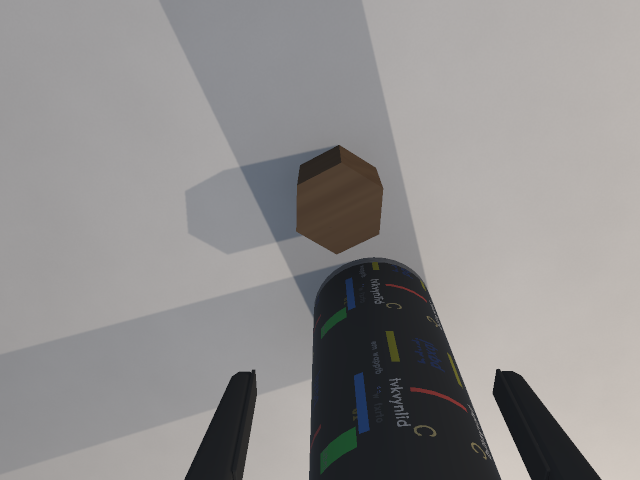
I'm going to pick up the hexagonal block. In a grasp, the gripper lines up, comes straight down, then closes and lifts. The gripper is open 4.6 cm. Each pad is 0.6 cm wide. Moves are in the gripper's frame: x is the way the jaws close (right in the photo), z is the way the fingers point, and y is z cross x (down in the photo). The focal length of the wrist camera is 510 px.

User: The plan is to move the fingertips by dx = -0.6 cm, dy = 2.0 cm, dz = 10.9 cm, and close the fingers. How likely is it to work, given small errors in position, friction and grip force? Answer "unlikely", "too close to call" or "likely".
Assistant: unlikely
